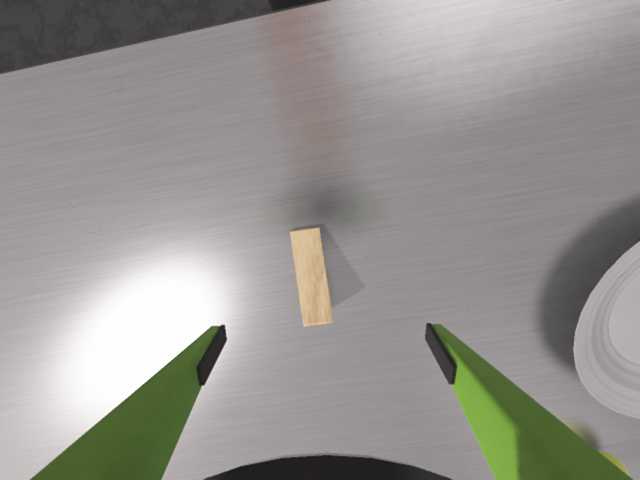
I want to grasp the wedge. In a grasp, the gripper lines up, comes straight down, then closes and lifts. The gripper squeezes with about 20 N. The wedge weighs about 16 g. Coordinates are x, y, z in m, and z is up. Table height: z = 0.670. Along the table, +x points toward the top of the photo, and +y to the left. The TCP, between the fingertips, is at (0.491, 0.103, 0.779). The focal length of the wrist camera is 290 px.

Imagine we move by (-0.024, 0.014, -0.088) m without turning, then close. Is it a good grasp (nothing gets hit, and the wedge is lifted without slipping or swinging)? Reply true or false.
false
